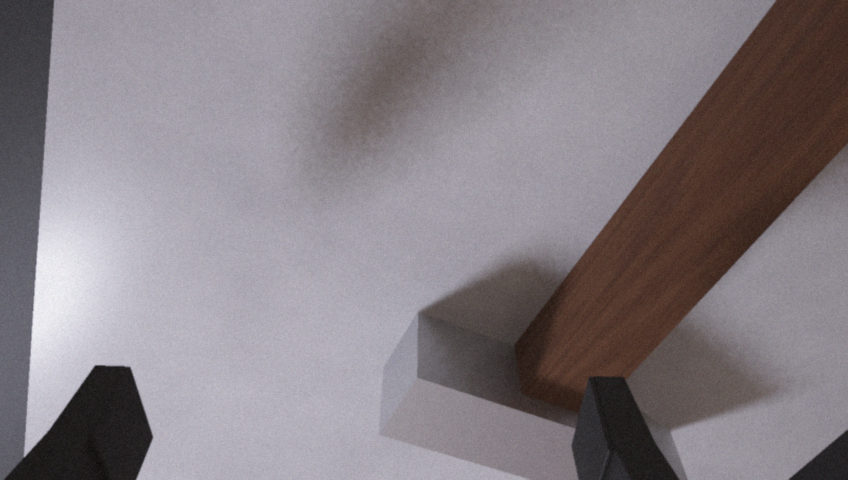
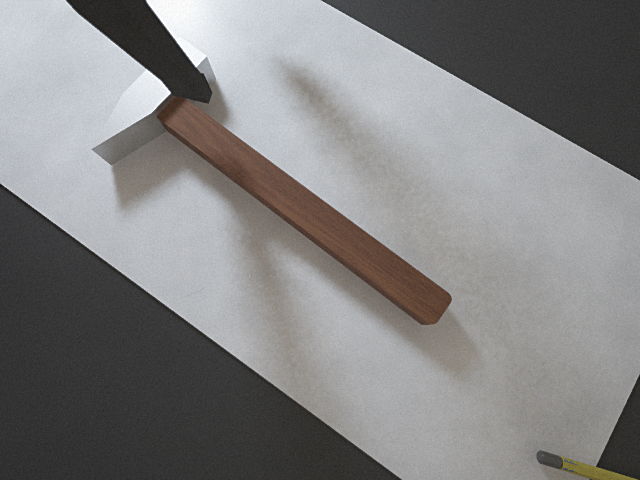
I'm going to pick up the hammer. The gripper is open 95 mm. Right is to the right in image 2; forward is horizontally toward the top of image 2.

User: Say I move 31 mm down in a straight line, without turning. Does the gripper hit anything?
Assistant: Yes
